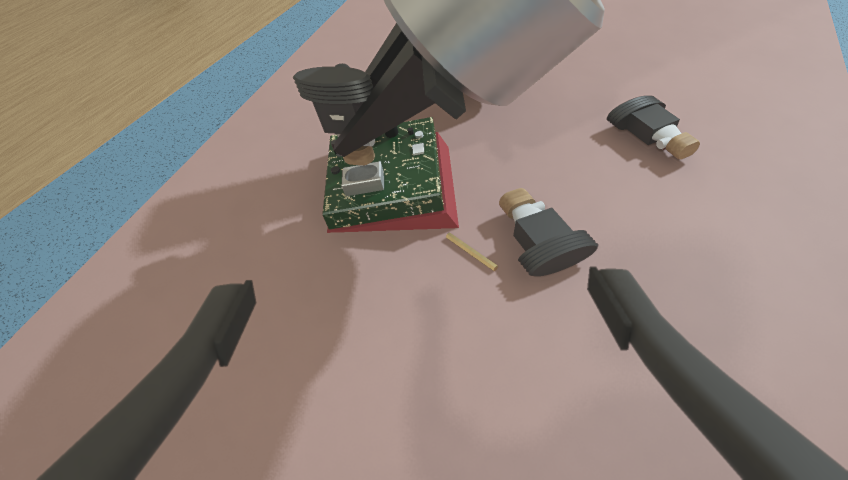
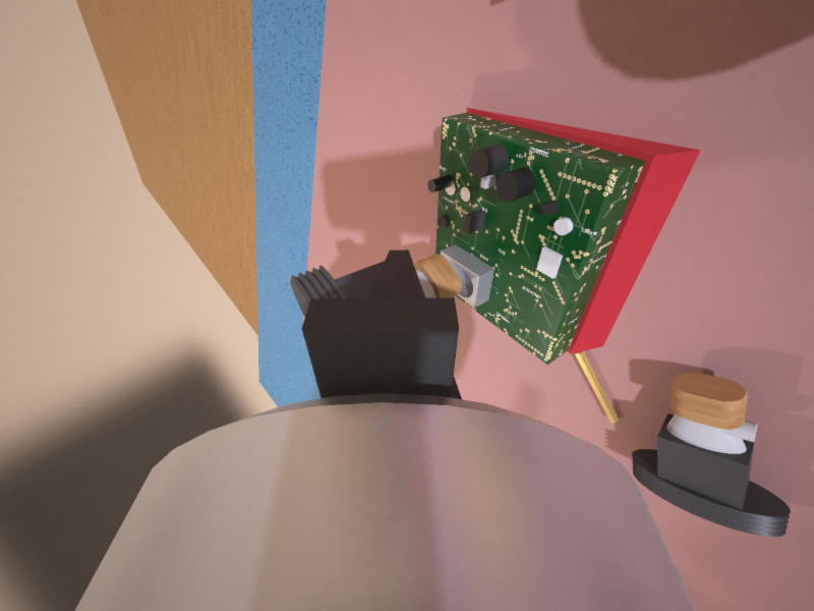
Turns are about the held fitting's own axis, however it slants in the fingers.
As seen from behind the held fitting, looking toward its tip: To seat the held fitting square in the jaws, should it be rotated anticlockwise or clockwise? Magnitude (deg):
anticlockwise, 24°

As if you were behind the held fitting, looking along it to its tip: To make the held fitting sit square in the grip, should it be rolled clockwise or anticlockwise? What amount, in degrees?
anticlockwise, 24°

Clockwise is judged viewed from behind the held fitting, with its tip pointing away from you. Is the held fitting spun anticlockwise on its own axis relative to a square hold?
no
